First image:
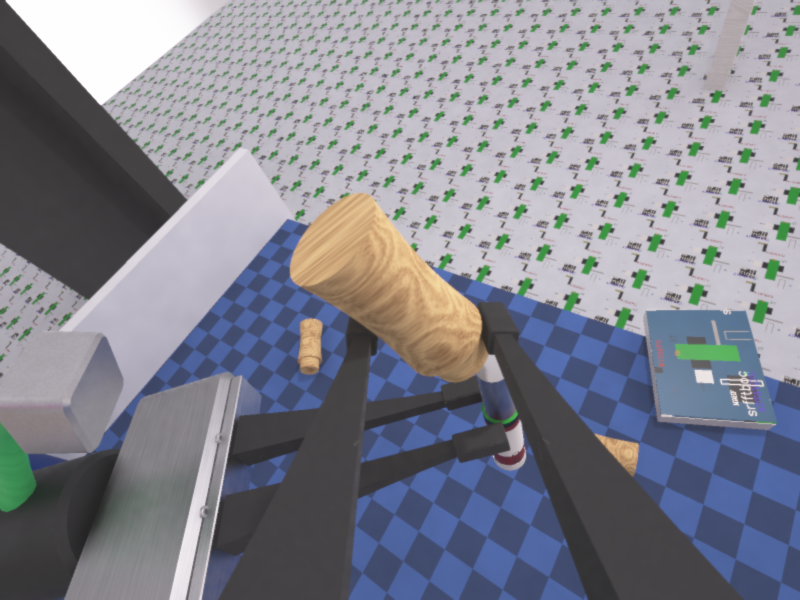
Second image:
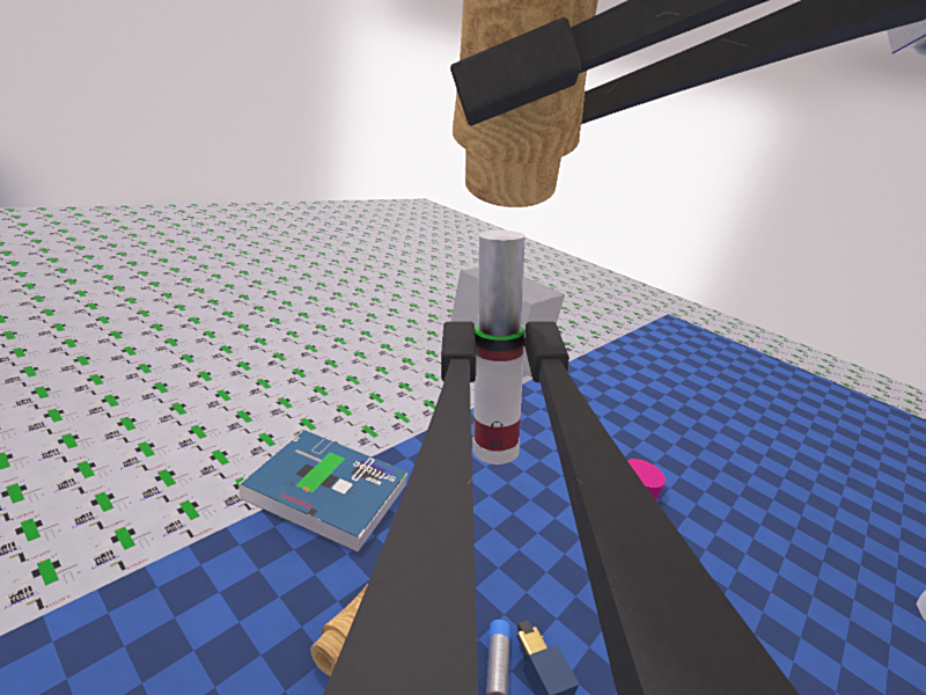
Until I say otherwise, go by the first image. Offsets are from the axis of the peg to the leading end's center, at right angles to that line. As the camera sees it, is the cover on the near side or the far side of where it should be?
the near side
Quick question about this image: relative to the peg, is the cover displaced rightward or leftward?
It's displaced leftward.
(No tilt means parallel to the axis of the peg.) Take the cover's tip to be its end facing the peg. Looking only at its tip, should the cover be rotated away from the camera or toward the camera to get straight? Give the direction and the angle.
Toward the camera, 4°
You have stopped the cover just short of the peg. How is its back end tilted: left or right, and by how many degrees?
Left, 22°
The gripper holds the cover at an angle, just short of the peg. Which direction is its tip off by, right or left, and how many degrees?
Right, 22 degrees
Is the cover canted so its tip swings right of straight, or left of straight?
Right
